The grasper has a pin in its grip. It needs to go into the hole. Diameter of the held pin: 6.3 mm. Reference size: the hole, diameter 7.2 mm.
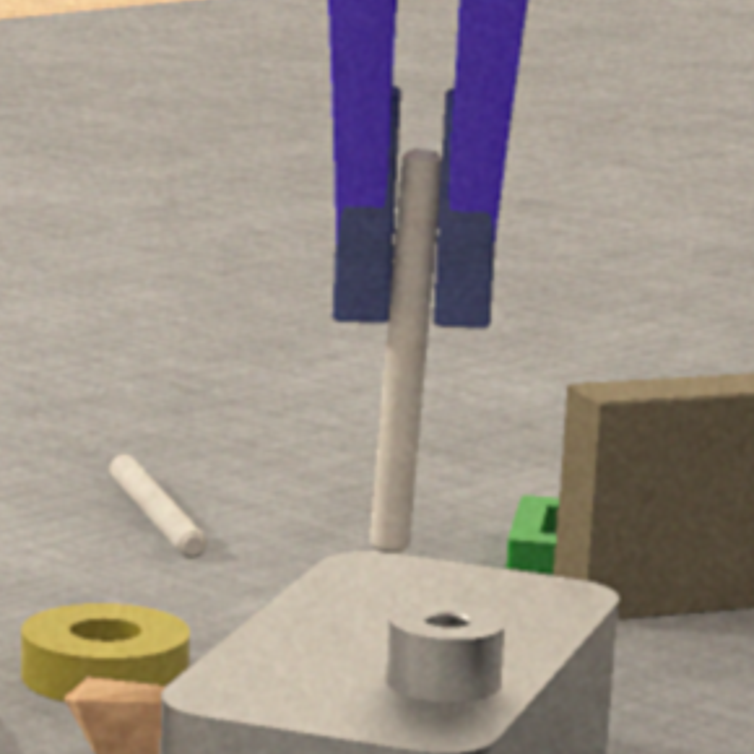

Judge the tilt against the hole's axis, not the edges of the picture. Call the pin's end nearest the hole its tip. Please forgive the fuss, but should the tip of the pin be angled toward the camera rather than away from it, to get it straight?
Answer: No
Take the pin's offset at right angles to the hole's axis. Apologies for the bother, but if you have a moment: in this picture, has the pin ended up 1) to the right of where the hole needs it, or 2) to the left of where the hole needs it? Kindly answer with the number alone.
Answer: 2
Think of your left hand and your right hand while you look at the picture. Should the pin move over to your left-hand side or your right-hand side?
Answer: It should move over to the right-hand side.
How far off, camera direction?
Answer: 10.2 mm too close to the camera.
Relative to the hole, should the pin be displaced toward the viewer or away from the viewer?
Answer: Away from the viewer
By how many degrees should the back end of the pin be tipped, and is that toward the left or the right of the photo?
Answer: 2°, toward the left.
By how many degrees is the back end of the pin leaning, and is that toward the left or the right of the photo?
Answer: 2°, toward the right.
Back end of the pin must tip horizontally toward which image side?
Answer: Left
